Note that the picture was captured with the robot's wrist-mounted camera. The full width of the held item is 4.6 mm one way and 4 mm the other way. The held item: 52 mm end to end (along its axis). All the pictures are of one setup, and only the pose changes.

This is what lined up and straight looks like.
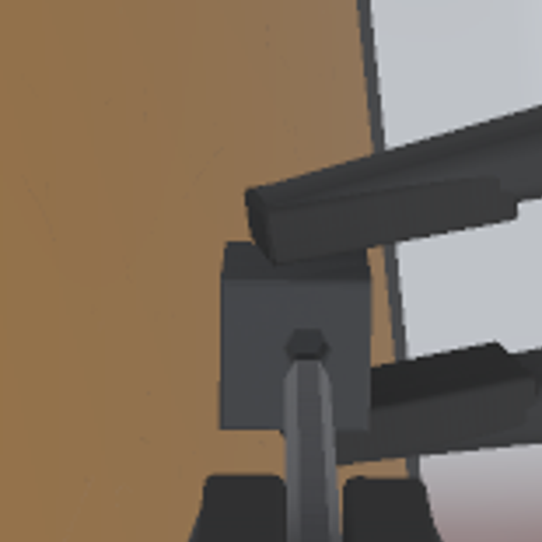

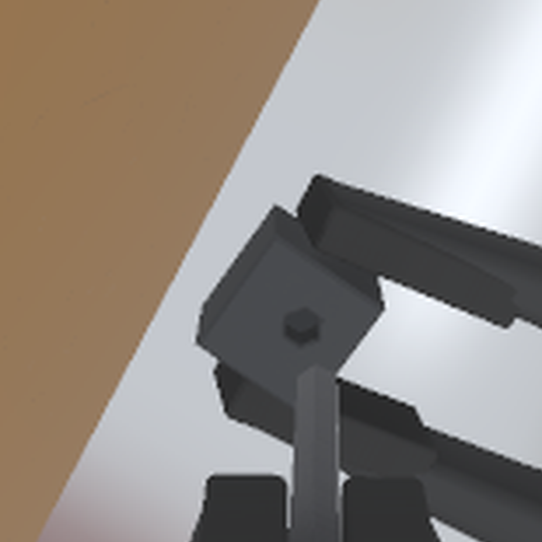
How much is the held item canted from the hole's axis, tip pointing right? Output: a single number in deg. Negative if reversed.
1
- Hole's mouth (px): [301, 327]
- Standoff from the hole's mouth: 29 mm
